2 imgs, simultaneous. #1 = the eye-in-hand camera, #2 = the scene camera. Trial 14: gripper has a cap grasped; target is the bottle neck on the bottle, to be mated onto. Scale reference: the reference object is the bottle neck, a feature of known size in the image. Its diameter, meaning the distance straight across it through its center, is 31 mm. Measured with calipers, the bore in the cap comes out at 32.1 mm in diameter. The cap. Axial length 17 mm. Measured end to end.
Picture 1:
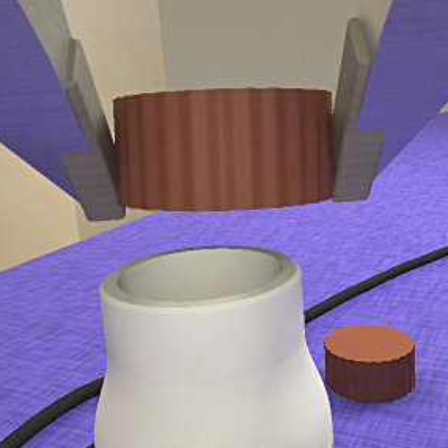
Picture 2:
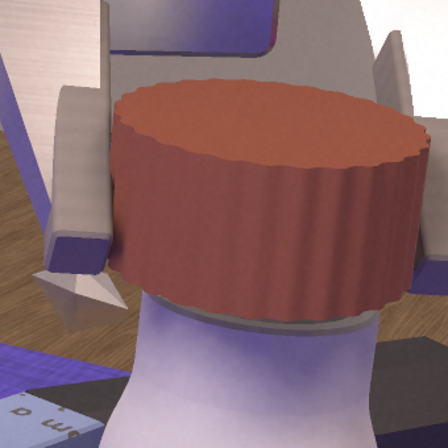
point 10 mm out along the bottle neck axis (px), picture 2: [271, 218]
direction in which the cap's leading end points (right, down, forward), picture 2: [-0.10, 0.96, 0.25]
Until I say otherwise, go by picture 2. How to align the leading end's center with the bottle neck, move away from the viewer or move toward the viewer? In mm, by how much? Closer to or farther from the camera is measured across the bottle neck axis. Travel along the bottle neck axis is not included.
away, 15.1 mm
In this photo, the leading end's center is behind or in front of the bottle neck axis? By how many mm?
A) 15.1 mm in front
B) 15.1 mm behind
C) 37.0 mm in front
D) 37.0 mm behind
A
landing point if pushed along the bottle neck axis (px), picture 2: [249, 326]
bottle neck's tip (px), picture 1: [200, 271]
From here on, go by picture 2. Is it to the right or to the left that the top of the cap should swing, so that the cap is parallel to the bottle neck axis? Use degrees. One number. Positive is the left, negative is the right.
-1.1
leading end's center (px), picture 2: [257, 259]
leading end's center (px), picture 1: [226, 198]
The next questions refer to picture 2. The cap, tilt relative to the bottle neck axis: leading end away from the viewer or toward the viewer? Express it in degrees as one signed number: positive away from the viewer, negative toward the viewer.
5.7
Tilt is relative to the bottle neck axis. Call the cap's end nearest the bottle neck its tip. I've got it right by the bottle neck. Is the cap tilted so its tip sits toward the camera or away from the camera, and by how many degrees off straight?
Tip away from the camera, 5.7°
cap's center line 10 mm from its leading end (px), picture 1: [224, 141]
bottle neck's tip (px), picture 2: [262, 293]
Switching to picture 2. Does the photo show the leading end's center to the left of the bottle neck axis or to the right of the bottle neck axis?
left
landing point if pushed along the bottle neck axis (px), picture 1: [229, 244]
